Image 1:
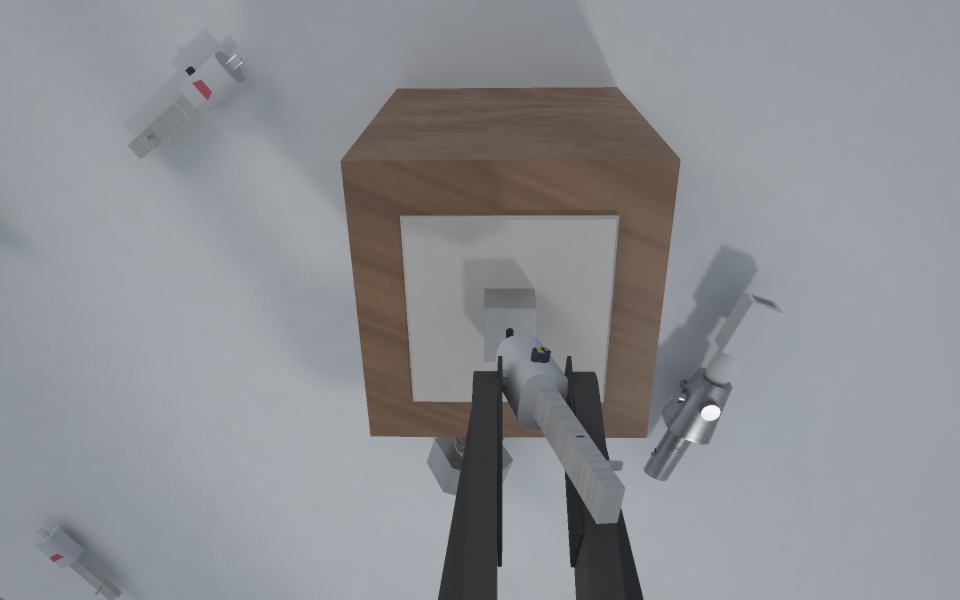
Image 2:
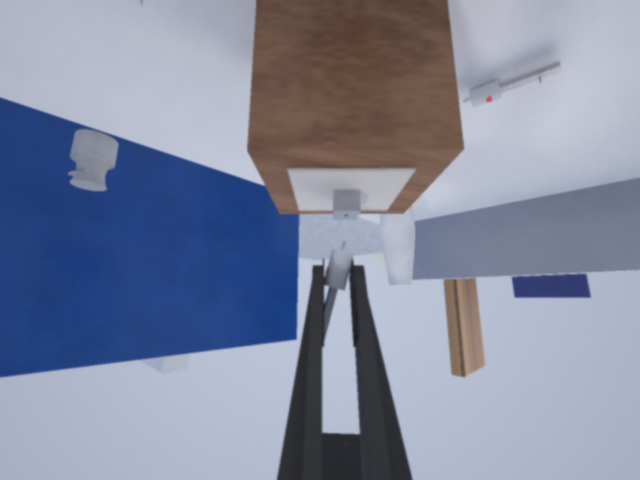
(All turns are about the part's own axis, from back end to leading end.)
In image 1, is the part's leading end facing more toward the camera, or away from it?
away
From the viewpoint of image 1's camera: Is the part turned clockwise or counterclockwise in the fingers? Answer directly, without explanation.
clockwise
